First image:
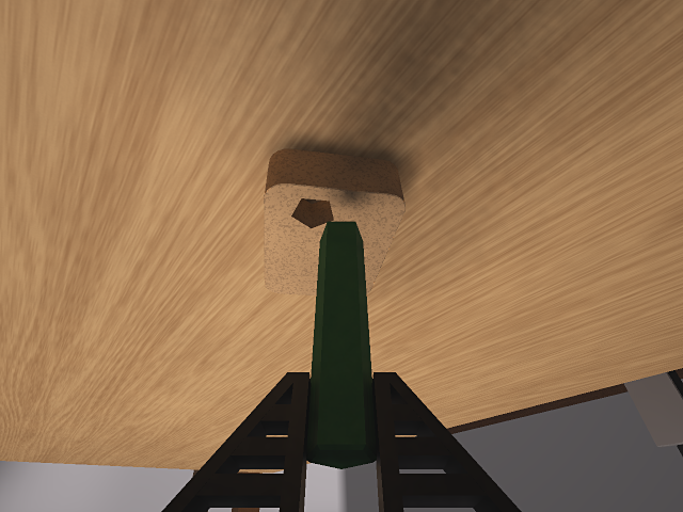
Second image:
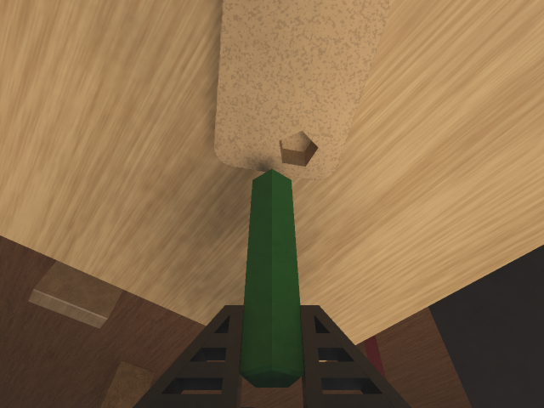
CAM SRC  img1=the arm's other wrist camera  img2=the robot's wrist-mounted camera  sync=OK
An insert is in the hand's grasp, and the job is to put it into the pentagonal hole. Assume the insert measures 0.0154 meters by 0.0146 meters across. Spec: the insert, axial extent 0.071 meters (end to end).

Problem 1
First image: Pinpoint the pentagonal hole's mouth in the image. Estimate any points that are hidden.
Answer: (313, 213)
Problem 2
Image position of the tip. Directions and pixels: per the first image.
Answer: (341, 234)
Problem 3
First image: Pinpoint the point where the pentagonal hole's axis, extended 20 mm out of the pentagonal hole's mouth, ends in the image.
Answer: (313, 252)
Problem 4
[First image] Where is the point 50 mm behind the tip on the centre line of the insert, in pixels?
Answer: (341, 364)
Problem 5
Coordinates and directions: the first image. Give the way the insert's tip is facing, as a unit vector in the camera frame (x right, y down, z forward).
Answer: [0.00, -0.70, 0.72]
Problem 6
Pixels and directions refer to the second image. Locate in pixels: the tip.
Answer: (272, 183)
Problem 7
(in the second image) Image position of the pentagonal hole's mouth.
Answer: (297, 150)
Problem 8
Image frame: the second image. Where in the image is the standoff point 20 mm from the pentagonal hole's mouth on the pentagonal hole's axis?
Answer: (298, 173)
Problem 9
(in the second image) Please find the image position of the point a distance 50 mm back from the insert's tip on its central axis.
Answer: (272, 297)
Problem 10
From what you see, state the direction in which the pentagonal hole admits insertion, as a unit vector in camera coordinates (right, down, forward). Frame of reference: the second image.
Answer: [0.04, -0.59, 0.81]
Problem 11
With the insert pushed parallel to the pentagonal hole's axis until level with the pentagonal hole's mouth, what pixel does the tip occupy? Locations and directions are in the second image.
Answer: (273, 162)
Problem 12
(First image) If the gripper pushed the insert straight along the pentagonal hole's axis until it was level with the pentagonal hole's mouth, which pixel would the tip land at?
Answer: (339, 200)
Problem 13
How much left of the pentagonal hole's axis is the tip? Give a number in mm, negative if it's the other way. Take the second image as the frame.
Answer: +10.5
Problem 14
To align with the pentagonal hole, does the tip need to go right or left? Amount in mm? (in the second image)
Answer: right, 10.5 mm
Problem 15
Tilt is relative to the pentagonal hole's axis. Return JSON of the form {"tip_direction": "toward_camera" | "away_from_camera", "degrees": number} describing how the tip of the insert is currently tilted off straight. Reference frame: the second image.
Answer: {"tip_direction": "toward_camera", "degrees": 8}
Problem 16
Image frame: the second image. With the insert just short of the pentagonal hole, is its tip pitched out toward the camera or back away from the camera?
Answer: Out toward the camera
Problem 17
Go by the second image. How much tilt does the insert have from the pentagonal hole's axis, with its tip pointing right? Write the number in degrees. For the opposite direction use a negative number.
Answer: -2
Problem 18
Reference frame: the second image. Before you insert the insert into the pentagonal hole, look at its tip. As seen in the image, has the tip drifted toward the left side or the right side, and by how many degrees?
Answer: The left side, 2 degrees
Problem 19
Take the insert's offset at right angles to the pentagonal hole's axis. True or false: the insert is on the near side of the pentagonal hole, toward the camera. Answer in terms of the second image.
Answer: False
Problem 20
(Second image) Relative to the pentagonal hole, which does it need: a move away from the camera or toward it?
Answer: toward
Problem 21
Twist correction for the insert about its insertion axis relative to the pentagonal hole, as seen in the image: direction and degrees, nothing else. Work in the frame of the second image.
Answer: clockwise 9°
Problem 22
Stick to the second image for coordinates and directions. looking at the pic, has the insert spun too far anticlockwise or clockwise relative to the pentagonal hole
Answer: anticlockwise
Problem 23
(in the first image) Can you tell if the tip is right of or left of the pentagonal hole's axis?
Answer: right
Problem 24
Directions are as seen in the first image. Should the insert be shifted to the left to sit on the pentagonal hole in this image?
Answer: Yes
